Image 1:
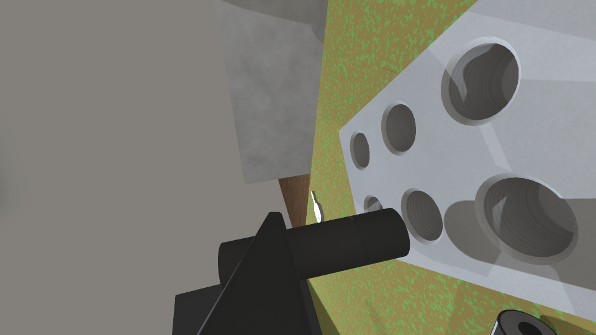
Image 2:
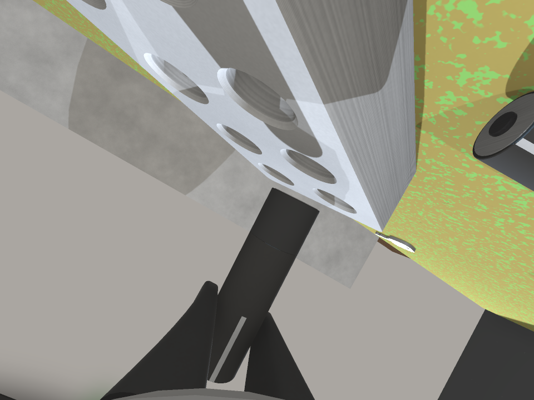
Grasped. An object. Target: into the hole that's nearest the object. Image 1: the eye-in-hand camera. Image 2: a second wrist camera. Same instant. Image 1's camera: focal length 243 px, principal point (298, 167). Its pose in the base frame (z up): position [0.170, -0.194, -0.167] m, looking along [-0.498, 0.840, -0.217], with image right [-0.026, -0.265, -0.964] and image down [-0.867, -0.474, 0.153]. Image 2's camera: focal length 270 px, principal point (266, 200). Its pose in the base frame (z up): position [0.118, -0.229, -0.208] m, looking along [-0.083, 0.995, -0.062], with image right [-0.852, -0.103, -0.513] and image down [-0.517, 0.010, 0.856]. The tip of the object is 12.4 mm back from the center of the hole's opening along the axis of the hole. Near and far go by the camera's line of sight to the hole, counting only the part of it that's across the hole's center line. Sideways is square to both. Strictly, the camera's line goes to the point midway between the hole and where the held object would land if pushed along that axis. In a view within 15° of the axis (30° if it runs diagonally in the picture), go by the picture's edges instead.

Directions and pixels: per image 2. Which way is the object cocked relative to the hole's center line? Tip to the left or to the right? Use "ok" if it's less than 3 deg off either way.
Left
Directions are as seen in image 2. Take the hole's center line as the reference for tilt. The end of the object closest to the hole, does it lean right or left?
It leans left.
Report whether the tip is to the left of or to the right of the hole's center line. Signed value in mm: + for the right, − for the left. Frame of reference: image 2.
2.1
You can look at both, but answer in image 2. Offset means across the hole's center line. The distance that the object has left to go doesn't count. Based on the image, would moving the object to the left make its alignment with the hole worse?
No
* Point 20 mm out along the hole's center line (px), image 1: (374, 226)
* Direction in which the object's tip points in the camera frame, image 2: [0.45, -0.89, -0.03]
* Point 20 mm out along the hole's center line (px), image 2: (279, 214)
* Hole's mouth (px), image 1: (419, 216)
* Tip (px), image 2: (296, 198)
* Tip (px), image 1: (396, 231)
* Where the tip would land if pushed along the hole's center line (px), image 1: (424, 224)
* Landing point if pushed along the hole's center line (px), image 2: (314, 168)
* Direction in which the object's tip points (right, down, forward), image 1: [0.98, -0.18, 0.10]
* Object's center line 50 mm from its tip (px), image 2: (231, 325)
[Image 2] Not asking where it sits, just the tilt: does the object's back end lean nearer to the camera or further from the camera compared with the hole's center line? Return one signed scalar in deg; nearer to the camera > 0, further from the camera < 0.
-5.7
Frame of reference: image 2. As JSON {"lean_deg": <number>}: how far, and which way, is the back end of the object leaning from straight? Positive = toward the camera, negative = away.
{"lean_deg": -5.7}
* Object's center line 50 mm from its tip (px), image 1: (266, 259)
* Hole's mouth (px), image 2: (307, 167)
